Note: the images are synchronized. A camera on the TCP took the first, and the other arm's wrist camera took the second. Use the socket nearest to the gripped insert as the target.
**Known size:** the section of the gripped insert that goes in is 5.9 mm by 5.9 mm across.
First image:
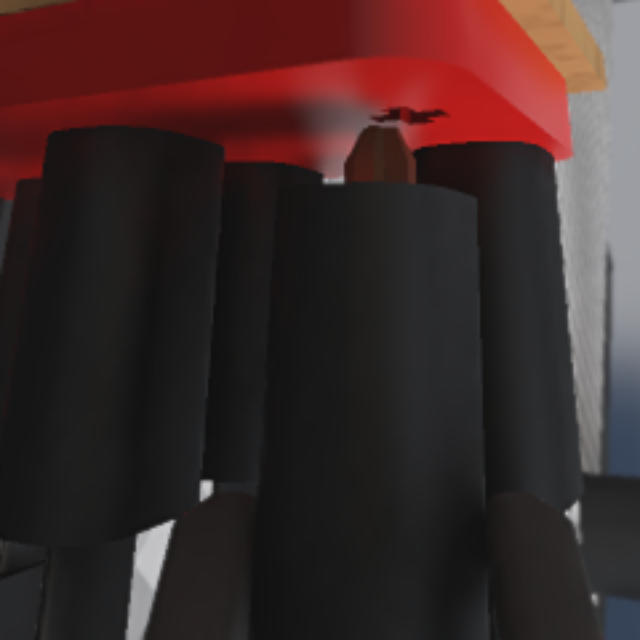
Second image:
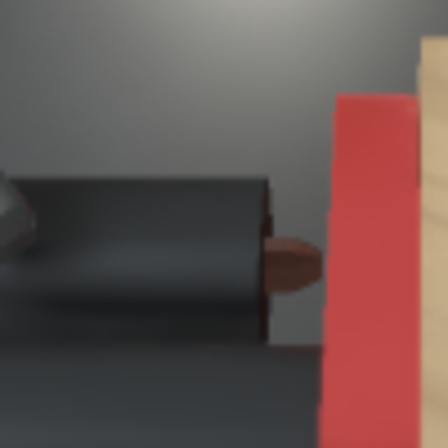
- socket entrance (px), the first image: (408, 116)
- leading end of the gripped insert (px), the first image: (380, 128)
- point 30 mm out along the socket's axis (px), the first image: (415, 540)
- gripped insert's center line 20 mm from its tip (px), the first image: (376, 394)
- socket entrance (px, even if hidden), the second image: (332, 256)
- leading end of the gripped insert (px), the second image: (322, 265)
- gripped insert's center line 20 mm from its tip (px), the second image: (118, 264)
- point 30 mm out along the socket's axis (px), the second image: (21, 250)
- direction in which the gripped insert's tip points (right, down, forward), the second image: [1.00, 0.00, -0.03]
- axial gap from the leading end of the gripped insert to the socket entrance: 1.0 mm
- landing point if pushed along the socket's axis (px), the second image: (332, 265)
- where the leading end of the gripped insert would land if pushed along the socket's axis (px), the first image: (380, 116)

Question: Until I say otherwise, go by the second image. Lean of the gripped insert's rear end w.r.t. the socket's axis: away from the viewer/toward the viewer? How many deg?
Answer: away, 1.0 degrees

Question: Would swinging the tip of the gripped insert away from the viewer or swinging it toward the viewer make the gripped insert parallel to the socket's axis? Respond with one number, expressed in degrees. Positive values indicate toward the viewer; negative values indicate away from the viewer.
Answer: -1.0

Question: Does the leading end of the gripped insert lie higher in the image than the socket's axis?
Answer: no

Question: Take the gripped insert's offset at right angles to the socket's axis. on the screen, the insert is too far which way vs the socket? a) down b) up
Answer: a

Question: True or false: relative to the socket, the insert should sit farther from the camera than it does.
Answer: False

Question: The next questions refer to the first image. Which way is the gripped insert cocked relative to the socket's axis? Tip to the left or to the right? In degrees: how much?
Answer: right, 1.2 degrees

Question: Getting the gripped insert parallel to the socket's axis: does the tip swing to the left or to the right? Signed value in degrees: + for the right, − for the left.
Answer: -1.2
